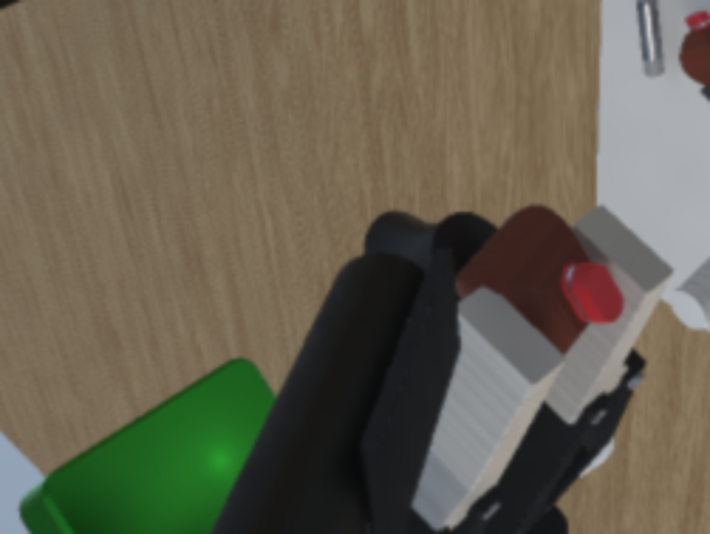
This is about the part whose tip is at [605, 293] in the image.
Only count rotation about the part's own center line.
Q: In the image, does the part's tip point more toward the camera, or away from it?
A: Toward

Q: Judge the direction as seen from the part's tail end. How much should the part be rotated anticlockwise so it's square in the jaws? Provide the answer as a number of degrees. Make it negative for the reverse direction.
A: 14

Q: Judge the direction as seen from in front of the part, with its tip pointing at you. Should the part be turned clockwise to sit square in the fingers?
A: Yes

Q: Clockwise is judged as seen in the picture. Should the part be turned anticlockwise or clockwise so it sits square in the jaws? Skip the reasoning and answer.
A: Clockwise
